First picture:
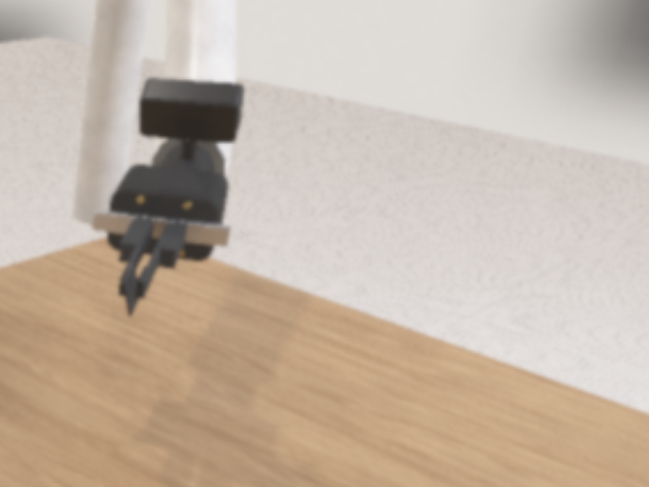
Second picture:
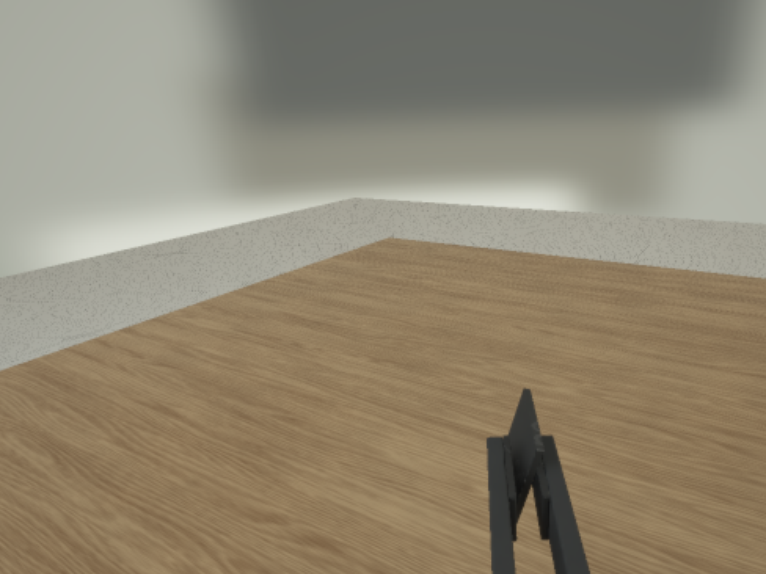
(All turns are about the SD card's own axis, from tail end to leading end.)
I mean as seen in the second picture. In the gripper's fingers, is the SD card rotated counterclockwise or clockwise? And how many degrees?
clockwise, 16.8 degrees
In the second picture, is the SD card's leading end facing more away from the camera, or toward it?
away
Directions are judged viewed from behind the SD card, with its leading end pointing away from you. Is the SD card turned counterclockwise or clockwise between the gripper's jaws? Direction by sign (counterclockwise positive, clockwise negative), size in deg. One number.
-16.8
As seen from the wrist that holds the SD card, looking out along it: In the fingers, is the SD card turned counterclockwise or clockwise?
clockwise
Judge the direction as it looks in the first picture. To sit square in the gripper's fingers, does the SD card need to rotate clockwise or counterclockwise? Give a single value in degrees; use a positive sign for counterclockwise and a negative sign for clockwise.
-16.8
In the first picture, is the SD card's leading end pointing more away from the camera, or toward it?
toward
